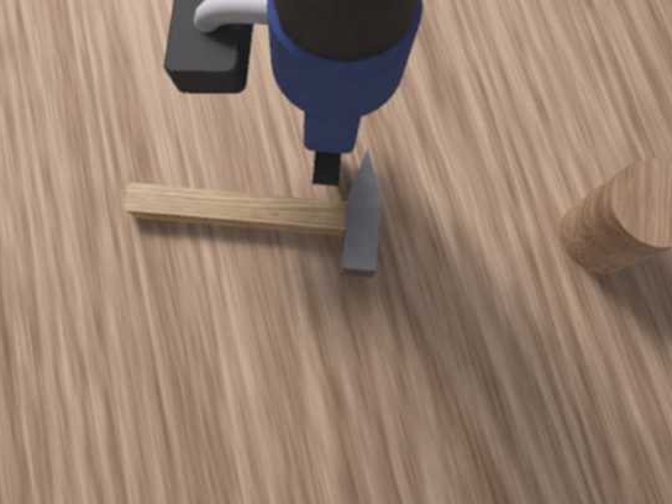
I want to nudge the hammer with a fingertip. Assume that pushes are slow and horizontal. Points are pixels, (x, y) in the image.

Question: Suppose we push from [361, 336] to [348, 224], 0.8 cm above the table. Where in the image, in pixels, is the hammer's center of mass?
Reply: [348, 222]

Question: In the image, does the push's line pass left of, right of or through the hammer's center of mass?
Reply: Through it

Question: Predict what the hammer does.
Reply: It slides along with almost no turn.
